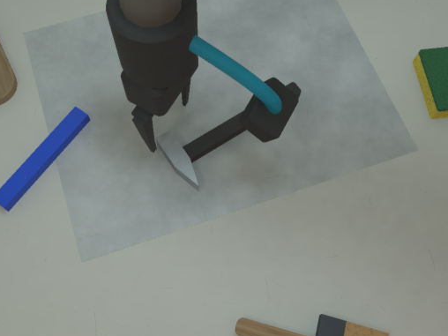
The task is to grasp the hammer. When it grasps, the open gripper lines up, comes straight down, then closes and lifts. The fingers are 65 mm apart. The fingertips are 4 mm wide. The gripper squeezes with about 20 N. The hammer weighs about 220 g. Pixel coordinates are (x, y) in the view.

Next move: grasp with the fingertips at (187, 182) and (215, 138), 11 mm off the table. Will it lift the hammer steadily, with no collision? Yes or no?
No
